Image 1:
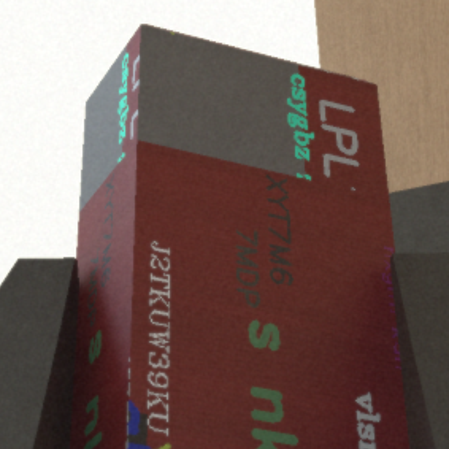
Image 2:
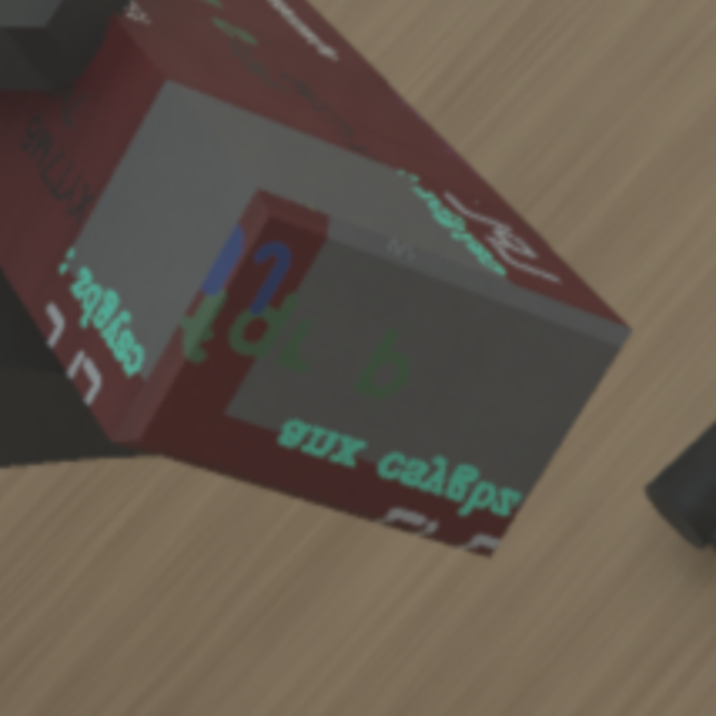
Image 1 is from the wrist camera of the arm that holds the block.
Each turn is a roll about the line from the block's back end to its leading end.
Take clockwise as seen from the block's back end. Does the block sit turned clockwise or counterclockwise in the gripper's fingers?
Clockwise
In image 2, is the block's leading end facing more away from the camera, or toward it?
Toward
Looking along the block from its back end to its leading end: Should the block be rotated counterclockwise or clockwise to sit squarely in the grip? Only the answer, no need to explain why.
Counterclockwise
